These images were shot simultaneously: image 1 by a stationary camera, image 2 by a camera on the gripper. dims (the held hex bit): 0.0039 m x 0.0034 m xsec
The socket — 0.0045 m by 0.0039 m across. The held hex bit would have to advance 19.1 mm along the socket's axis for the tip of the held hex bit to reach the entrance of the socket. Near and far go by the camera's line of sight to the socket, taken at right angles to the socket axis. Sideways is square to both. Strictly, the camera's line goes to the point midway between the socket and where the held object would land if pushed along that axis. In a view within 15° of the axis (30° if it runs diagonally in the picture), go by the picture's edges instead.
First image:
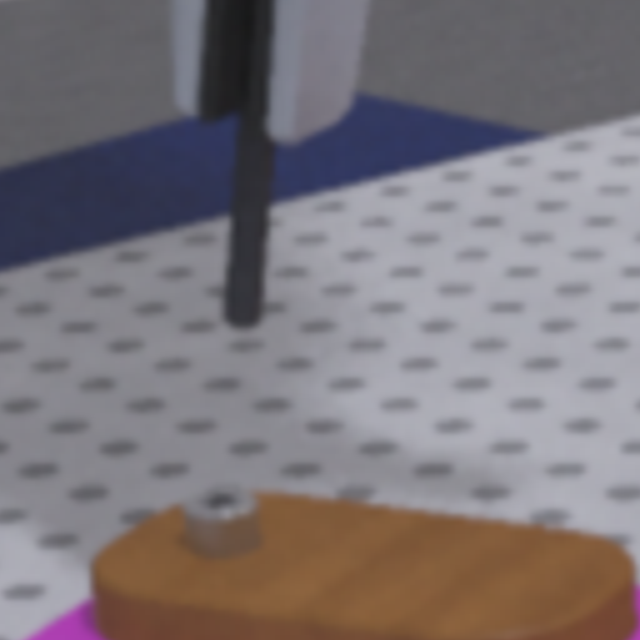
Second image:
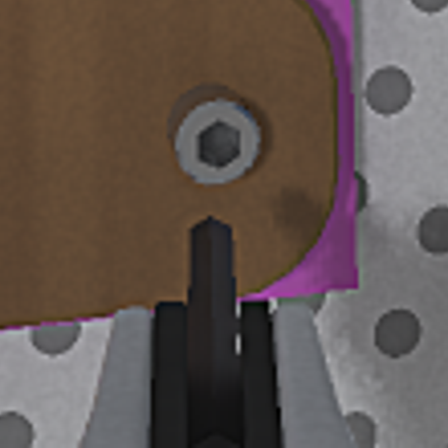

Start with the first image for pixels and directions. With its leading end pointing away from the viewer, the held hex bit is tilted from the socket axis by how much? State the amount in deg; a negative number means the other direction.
6.2
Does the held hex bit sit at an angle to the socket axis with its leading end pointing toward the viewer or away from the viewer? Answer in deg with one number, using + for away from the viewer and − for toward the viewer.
6.2
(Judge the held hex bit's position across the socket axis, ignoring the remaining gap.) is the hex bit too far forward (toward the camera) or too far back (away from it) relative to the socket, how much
too far forward, 3 mm
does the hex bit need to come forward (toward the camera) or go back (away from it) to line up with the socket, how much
back, 3 mm
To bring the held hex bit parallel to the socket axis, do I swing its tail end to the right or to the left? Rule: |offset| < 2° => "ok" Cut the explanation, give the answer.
Left
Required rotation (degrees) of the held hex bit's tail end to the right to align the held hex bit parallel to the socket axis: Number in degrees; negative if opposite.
-8.9
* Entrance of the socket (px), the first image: [220, 501]
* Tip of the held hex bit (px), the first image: [241, 323]
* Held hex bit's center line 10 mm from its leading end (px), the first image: [249, 227]
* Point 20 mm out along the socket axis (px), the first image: [202, 308]
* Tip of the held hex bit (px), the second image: [210, 239]
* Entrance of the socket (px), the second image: [218, 144]
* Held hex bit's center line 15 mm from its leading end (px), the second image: [213, 333]
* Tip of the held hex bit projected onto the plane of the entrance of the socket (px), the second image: [167, 146]
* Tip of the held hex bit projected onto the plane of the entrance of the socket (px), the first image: [258, 507]
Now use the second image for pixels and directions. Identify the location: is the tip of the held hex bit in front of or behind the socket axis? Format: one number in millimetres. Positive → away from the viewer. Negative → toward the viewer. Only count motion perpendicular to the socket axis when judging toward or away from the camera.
-2
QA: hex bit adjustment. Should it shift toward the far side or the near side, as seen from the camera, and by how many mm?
Far side, 2 mm
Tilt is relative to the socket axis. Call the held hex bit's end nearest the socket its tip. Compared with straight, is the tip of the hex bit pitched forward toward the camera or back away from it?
The tip is pitched back away from the camera.
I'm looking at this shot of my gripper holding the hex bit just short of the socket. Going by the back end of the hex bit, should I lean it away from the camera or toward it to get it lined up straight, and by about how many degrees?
Away from the camera, 5.0°
